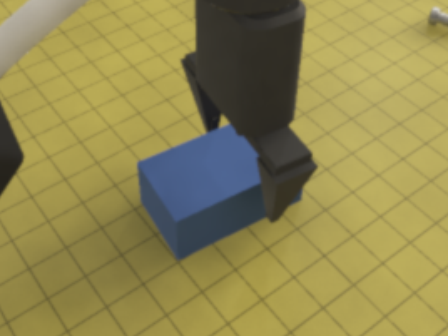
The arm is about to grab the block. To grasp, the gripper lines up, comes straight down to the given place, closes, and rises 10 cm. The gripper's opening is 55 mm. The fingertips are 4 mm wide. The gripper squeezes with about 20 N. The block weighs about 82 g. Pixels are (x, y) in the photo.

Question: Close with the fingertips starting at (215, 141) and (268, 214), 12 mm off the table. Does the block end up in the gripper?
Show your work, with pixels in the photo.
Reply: Way in: clear.
The fingers overlap it by 18 mm from their tips.
Width at the pads: 41 mm
Once gripped, the pads press on it head-on.
Weight: about 82 g
Center of mass: (221, 181), 12 mm horizontally from the middle of where it's gripped
The pads can hold that.
Answer: Yes.
